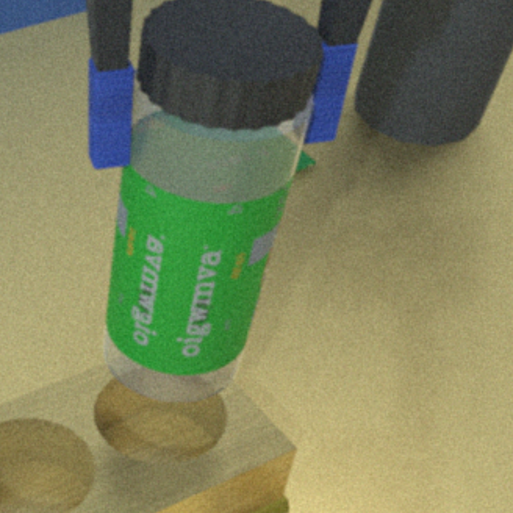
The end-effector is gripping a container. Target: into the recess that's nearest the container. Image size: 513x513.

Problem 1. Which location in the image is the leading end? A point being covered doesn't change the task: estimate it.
(170, 356)
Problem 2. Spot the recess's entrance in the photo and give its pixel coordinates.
(160, 412)
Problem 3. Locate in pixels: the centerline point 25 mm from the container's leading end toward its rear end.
(181, 299)
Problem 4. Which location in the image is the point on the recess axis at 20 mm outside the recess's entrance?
(164, 374)
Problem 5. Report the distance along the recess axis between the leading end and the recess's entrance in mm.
29.9 mm
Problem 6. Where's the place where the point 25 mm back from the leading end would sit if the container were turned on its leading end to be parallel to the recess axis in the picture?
(176, 298)
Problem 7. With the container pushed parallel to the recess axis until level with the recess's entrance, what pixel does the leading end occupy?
(164, 415)
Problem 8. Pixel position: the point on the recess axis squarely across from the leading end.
(166, 353)
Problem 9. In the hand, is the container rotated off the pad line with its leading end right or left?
Left
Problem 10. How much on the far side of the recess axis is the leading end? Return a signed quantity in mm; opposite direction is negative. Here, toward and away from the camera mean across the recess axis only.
-1.2
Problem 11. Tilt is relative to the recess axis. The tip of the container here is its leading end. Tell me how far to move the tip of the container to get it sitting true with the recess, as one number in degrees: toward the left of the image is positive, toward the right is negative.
-4°
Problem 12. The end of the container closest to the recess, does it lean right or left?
It leans left.
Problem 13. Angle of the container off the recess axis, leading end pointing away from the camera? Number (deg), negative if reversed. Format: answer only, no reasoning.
0
